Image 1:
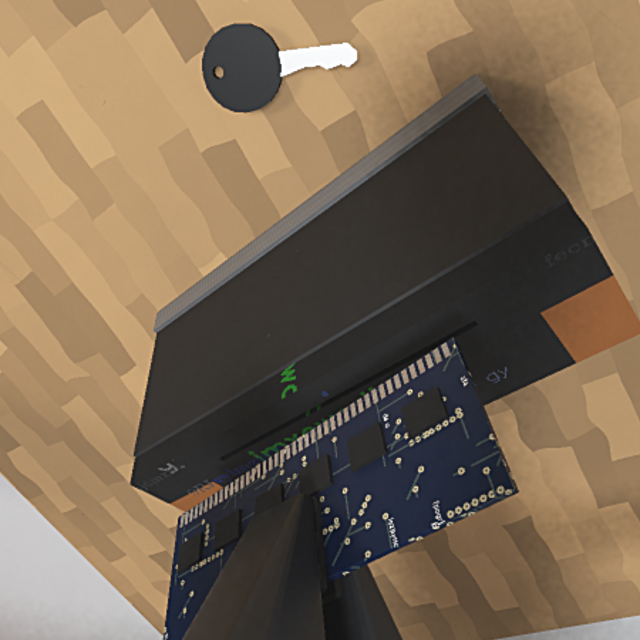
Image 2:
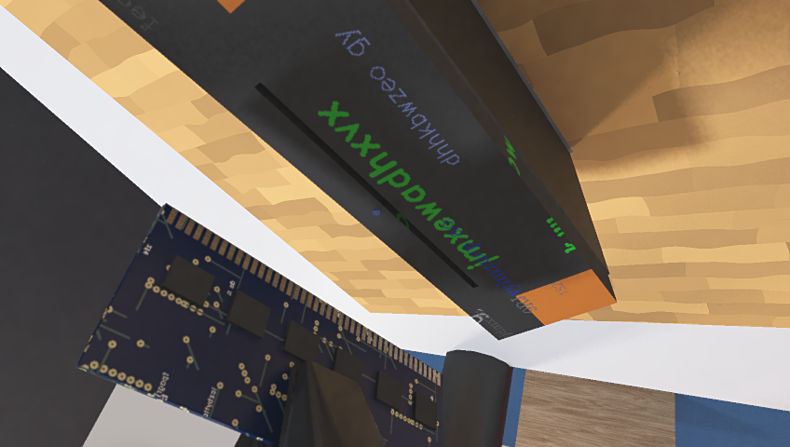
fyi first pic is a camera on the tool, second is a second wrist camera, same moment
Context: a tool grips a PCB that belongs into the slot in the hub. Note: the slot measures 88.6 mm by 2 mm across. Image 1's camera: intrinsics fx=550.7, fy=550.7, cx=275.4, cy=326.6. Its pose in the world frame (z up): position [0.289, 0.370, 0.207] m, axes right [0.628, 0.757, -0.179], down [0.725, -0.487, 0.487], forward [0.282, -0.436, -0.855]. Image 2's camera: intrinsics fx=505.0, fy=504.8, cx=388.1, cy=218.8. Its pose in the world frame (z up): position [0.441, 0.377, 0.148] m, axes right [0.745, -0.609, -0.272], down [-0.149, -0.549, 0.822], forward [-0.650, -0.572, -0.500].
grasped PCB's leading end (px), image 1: [296, 441]
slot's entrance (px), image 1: [333, 399]
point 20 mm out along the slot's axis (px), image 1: [340, 460]
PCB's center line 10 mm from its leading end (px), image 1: [298, 478]
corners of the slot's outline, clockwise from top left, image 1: [222, 456], [468, 324], [472, 328], [227, 458]
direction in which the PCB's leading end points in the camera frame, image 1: [-0.02, -0.65, 0.76]
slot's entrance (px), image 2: [387, 205]
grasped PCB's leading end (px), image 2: [327, 305]
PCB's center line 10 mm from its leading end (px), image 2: [320, 341]
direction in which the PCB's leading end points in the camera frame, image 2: [0.08, -0.73, 0.68]
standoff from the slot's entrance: 23.2 mm
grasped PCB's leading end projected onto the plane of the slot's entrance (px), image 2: [337, 232]
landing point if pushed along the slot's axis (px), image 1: [292, 368]
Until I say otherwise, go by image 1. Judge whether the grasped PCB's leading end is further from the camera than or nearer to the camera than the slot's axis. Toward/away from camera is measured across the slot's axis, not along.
nearer
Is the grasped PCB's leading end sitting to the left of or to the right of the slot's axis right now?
left
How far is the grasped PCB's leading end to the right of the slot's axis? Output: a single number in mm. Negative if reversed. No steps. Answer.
-10.3
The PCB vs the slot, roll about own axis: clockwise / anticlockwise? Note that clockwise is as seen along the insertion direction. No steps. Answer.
anticlockwise
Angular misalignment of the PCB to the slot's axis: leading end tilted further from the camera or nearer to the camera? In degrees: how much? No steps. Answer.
further, 3 degrees
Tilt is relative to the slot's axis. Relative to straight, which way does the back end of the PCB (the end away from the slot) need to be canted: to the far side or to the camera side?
Far side
